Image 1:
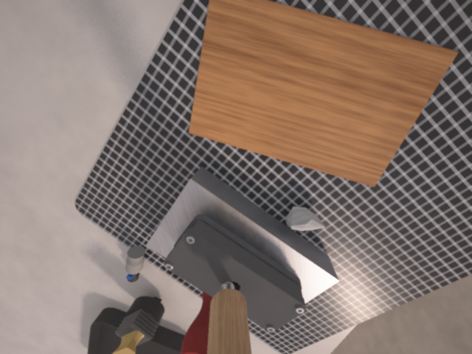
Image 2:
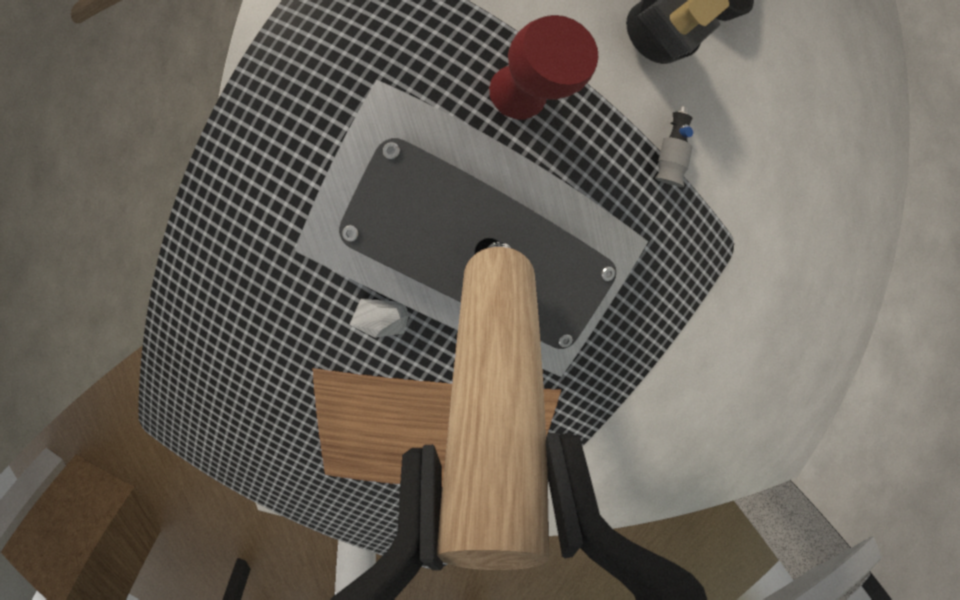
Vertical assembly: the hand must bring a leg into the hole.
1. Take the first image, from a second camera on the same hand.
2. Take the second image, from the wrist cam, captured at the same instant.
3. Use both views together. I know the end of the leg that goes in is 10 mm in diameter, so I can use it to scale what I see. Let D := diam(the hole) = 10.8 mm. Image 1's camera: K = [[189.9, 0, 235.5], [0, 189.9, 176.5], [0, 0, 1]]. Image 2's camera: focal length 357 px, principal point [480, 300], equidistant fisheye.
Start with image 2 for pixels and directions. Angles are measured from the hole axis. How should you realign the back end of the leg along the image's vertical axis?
Tilt it up
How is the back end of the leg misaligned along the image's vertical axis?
Tilted down
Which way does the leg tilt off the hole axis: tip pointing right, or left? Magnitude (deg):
Right, 9 degrees
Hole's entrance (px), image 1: [233, 286]
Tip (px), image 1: [228, 287]
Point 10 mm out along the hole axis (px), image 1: [231, 299]
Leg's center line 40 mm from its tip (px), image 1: [229, 338]
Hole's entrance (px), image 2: [488, 251]
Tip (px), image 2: [499, 252]
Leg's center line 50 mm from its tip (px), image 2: [498, 348]
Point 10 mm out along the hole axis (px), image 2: [492, 257]
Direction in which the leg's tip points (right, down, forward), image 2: [0.05, -0.60, 0.80]
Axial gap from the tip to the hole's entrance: 0.16 cm
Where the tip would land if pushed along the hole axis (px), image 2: [498, 251]
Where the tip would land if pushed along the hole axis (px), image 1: [228, 285]
